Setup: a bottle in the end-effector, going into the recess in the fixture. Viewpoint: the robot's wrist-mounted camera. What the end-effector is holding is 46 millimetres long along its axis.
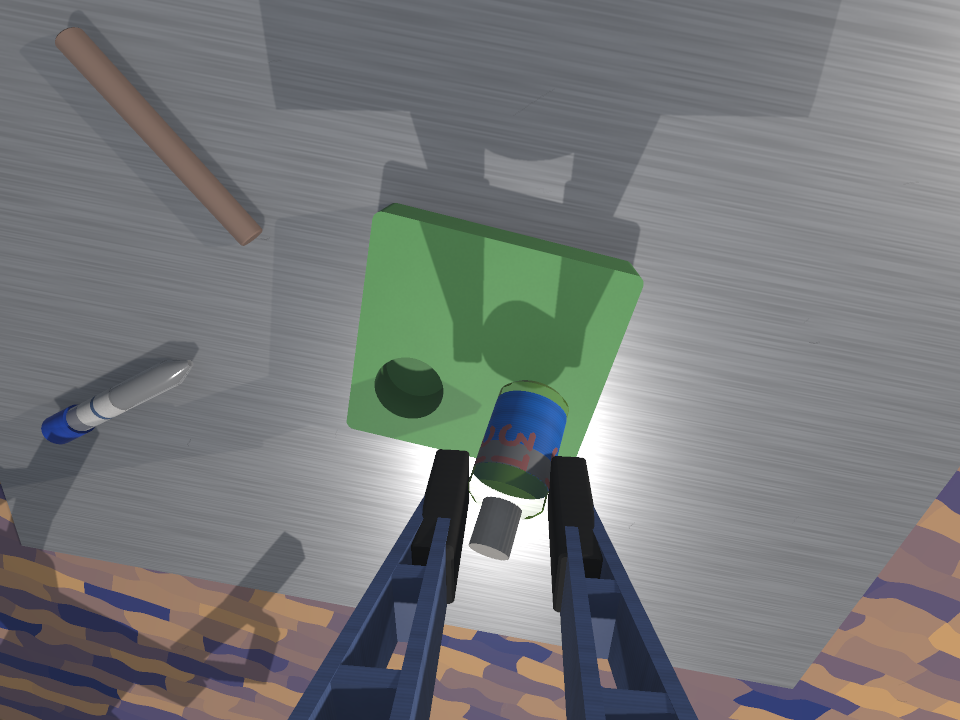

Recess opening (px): [408, 388]
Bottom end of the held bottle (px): [535, 397]
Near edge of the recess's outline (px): [413, 358]
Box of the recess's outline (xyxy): [374, 357, 443, 418]
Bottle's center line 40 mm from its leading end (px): [495, 528]
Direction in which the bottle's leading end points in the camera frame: [0.31, -0.78, 0.54]
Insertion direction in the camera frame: [0.08, -0.43, 0.90]
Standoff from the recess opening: 12.2 mm
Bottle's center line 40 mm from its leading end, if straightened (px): [538, 487]
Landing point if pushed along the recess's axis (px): [534, 377]
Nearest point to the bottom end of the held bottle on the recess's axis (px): [400, 408]
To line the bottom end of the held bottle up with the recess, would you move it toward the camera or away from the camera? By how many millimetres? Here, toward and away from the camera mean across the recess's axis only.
Away, 13.5 mm
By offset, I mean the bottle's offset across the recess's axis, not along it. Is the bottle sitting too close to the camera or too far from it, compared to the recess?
Too close
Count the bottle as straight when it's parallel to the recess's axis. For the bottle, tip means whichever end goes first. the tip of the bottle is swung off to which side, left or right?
right
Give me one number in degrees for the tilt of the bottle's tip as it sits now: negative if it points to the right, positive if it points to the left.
-8°
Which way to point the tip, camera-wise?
Away from the camera.
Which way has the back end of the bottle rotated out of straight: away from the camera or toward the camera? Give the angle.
Away from the camera, 31°
